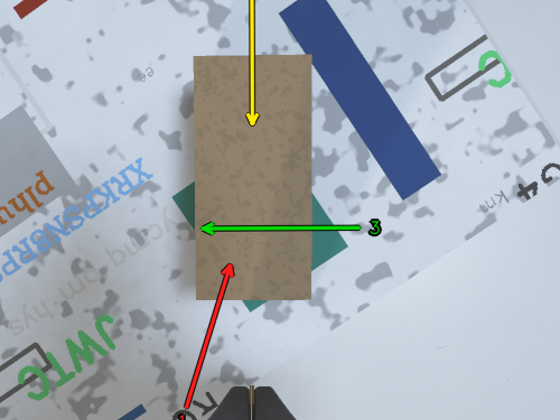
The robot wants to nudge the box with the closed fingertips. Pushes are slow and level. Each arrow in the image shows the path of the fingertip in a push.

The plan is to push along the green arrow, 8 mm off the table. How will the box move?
It slides, and turns clockwise by about 55° (seen from above).
